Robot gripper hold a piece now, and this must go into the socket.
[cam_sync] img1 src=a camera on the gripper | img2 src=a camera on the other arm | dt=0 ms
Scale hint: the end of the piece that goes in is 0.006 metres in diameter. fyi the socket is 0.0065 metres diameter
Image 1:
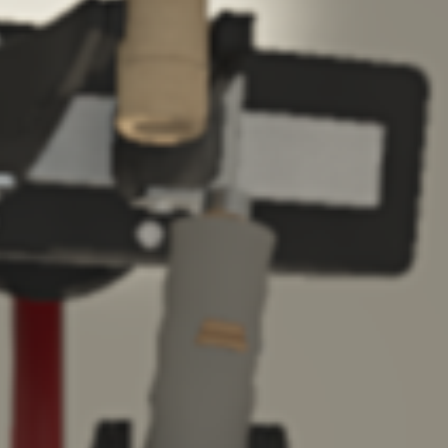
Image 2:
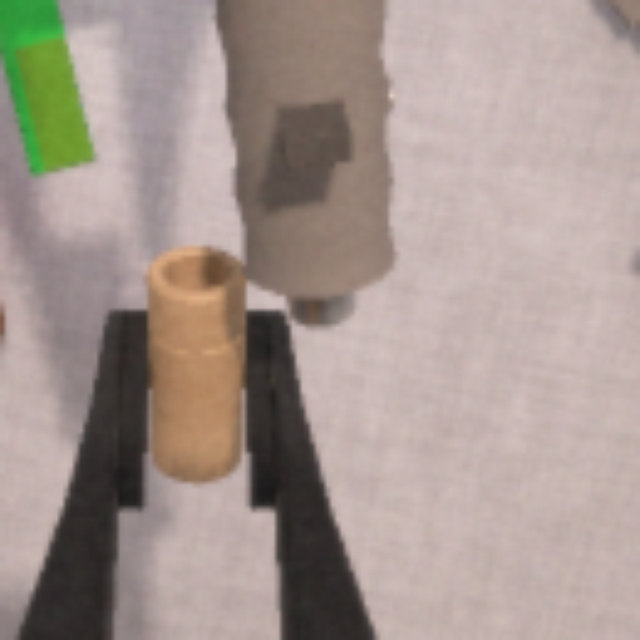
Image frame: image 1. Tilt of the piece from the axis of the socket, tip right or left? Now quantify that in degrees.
right, 5°

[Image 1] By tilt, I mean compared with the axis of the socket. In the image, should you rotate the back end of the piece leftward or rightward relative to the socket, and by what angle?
Rightward, 5°

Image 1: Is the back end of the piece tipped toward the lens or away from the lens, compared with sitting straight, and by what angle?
Toward the lens, 6°

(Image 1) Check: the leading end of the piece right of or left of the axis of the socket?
right

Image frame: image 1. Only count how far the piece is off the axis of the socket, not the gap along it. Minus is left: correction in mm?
-8 mm

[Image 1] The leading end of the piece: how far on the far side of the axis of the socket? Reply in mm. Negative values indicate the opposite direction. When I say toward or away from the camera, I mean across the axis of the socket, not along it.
14

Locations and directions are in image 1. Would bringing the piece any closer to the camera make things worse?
No

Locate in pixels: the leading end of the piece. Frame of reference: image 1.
(227, 195)

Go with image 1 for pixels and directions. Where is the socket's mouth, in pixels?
(161, 129)

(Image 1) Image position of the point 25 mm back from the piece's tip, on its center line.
(203, 389)

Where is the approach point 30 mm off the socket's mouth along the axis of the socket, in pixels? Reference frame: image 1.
(154, 396)

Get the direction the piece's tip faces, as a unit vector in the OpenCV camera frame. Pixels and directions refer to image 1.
[0.12, -0.99, 0.12]

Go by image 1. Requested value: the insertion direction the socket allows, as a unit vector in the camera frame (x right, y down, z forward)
[0.03, -1.00, 0.02]

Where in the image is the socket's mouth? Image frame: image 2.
(196, 270)

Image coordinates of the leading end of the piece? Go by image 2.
(322, 310)

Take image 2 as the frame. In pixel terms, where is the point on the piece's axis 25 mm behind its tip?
(301, 30)

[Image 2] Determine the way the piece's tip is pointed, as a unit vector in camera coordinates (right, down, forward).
[0.12, 0.85, 0.52]

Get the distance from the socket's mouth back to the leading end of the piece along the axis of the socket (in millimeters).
4 mm

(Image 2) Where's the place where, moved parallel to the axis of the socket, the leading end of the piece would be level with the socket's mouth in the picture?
(319, 344)

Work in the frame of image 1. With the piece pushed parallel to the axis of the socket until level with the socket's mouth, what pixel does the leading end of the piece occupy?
(227, 166)

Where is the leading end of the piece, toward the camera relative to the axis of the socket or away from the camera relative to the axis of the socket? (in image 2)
toward
